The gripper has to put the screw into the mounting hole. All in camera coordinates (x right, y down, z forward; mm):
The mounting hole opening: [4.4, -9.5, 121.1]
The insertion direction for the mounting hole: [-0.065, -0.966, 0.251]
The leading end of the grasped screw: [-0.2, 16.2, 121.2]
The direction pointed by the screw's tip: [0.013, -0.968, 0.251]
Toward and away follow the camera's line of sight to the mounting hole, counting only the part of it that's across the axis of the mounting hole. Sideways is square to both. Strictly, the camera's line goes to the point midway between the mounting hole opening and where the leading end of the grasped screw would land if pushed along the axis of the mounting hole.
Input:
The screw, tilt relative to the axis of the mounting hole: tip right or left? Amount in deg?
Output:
Right, 4.5 deg
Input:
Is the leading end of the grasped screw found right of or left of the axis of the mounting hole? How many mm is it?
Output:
Left, 6.4 mm
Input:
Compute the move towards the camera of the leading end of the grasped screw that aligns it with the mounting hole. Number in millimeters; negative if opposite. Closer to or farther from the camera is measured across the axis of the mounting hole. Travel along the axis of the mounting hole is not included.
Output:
+6.3
